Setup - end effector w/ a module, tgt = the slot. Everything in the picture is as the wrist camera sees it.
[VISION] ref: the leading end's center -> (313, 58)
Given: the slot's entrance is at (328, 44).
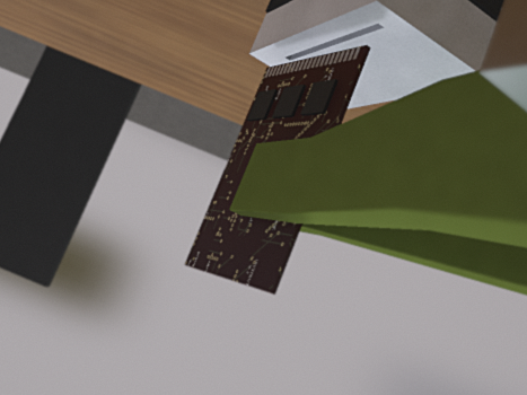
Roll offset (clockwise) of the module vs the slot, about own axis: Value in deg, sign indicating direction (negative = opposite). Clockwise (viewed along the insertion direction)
5.2
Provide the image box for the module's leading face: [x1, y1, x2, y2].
[267, 44, 370, 69]
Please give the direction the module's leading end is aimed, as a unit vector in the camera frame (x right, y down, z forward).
[0.38, -0.91, 0.18]
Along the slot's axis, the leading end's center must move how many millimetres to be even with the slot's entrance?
5.4 mm
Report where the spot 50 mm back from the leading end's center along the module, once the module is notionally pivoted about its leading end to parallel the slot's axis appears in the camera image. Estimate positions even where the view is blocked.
(249, 216)
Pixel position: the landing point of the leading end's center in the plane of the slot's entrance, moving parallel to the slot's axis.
(320, 42)
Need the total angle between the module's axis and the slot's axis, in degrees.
0.0°
